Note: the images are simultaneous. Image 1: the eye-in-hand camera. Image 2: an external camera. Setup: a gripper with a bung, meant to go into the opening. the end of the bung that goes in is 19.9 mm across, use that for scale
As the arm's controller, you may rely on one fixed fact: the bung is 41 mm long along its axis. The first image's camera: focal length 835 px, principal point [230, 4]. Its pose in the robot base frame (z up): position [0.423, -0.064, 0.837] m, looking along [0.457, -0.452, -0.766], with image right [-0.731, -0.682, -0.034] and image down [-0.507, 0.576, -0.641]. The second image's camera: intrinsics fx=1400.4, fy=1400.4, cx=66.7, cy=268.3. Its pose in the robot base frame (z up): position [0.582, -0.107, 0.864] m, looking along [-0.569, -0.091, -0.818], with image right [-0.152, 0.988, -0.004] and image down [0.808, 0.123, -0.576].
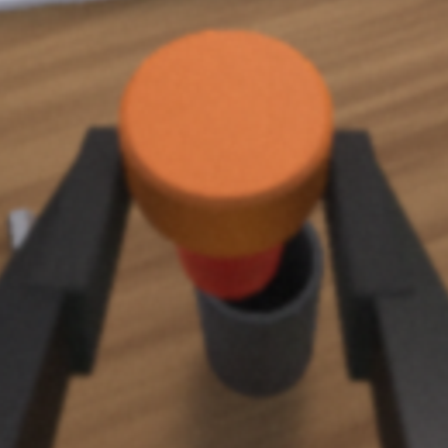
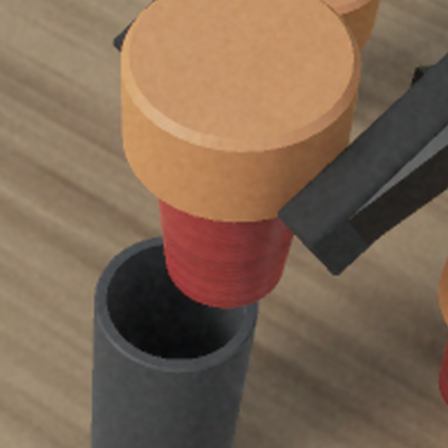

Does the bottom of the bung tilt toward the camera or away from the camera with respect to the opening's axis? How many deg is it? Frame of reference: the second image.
0°
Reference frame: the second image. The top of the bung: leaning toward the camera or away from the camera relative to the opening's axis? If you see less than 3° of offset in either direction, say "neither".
neither
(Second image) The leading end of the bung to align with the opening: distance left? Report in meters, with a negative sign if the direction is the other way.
0.0062
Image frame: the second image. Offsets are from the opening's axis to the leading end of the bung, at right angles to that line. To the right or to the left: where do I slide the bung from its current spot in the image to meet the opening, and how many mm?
To the left, 6.2 mm
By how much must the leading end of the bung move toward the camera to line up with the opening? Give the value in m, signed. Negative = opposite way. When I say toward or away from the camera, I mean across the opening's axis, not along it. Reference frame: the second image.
-0.0005
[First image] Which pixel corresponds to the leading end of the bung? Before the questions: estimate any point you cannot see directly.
[229, 249]
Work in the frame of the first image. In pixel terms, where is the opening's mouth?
[257, 256]
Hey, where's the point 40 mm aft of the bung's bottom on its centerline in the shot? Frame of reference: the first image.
[225, 111]
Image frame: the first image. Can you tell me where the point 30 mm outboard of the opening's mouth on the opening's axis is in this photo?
[255, 176]
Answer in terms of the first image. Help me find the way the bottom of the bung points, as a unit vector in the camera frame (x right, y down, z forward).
[0.01, 0.67, 0.74]
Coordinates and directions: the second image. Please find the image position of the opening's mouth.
[176, 300]
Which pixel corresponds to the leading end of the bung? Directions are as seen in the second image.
[225, 258]
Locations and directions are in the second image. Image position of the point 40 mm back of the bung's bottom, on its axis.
[240, 58]
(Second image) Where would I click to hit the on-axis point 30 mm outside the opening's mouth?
[190, 171]
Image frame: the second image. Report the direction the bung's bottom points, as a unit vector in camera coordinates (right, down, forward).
[0.05, 0.58, 0.82]
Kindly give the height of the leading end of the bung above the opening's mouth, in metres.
0.0127 m
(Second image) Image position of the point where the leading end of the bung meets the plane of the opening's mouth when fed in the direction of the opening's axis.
[217, 308]
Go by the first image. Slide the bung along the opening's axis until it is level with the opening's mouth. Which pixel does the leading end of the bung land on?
[231, 279]
